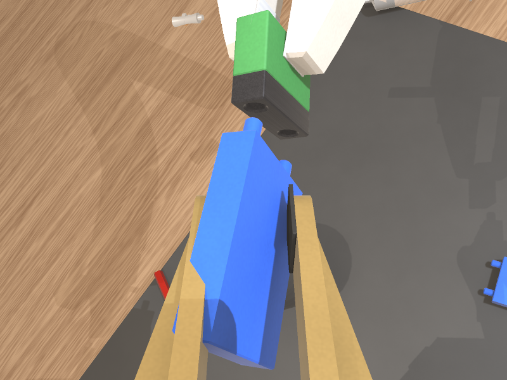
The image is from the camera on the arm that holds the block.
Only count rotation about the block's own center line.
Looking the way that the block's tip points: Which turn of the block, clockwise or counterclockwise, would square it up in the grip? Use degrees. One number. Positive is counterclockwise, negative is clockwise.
-25
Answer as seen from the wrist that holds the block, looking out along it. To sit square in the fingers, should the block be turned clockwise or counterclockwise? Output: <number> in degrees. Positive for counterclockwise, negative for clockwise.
-25
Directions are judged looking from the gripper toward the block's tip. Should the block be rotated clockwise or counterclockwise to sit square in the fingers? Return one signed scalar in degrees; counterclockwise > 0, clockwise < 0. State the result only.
-25
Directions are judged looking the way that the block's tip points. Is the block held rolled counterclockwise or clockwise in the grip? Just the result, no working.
Counterclockwise
